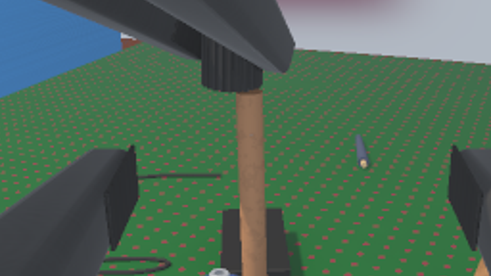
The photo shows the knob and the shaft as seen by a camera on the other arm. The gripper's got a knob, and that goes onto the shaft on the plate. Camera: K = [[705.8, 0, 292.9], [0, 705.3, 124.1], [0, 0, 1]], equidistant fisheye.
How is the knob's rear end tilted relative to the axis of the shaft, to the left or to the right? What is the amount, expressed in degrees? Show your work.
Leading end at (232, 83)
10 mm back along its center line: (232, 43)
If it were straight, that would be at (230, 43)
The difference has a component of 1.7 px to the right
At about 4.19 px/mm, that's 1.7 / 4.19 = 0.4 mm
Its rear end leans asin(0.4 / 10) = 2° that way, so its leading end points to the left
Answer: Right, 2°
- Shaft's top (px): (249, 91)
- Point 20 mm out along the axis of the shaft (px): (247, 10)
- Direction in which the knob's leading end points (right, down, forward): [-0.03, 0.94, 0.33]
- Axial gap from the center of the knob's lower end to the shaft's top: 2.0 mm
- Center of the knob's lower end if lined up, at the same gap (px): (248, 83)
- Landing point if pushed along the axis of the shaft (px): (232, 91)
